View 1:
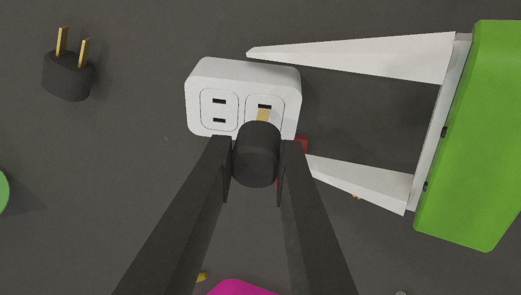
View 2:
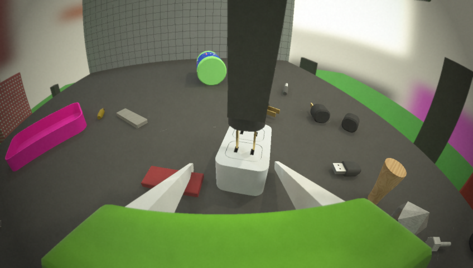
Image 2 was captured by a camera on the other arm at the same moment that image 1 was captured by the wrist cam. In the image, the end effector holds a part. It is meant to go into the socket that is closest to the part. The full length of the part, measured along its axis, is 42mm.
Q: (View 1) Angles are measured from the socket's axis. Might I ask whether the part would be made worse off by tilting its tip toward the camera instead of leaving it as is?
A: Yes

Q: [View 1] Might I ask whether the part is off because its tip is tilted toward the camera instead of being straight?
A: Yes

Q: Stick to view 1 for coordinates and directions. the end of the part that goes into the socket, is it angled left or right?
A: right

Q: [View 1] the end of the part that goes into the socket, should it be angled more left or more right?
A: left

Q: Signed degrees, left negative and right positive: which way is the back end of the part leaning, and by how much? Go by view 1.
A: -2°
